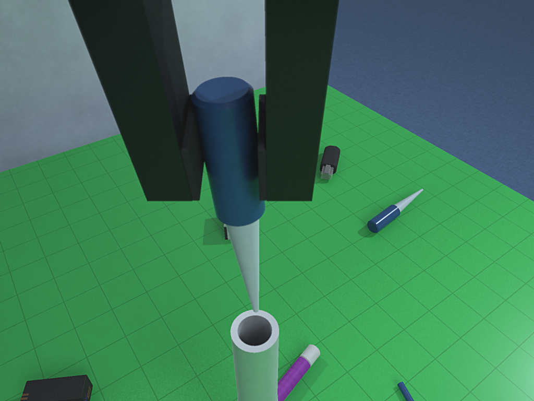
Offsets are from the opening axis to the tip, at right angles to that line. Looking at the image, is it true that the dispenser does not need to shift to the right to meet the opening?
Yes
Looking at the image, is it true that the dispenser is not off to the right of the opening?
No
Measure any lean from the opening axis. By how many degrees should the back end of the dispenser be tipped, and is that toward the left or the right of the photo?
3.8°, toward the right.
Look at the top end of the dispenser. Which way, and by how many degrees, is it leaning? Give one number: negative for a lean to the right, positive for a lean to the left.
+3.8°
